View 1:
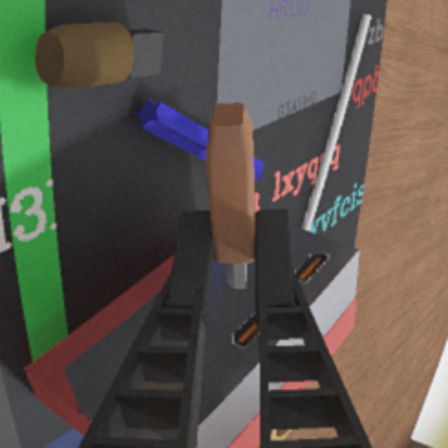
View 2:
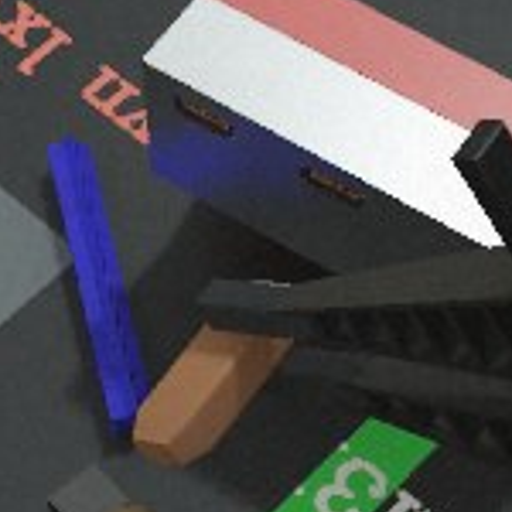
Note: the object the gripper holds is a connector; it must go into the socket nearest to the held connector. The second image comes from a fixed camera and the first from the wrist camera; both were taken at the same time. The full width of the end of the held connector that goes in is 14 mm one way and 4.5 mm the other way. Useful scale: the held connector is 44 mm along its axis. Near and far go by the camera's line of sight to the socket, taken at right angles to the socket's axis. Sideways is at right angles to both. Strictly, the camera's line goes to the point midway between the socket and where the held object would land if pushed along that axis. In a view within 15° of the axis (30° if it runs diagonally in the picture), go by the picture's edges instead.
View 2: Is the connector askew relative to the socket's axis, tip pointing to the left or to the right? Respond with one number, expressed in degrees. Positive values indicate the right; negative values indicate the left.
0
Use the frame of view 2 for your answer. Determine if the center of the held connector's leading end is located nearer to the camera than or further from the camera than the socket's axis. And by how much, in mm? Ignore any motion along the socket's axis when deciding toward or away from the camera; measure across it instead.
nearer, 2.6 mm
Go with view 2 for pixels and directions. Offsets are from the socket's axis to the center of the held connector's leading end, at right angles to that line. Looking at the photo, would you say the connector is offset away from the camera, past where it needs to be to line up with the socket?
No
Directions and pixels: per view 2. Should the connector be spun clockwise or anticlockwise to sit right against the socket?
clockwise
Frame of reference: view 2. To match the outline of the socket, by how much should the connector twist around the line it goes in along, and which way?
Clockwise, 35°.
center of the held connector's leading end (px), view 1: [237, 270]
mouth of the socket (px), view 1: [251, 327]
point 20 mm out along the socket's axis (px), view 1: [248, 276]
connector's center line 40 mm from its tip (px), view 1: [229, 128]
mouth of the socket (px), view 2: [331, 188]
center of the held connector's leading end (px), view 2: [283, 290]
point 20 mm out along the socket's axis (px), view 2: [277, 257]
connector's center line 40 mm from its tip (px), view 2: [167, 439]
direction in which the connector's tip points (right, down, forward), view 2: [0.54, -0.65, 0.53]
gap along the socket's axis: 26.2 mm
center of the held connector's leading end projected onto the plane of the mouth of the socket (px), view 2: [354, 198]
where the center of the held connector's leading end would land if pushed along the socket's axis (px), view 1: [242, 340]
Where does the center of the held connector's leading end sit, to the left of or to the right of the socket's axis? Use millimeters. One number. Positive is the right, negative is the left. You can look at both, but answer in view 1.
-2.8
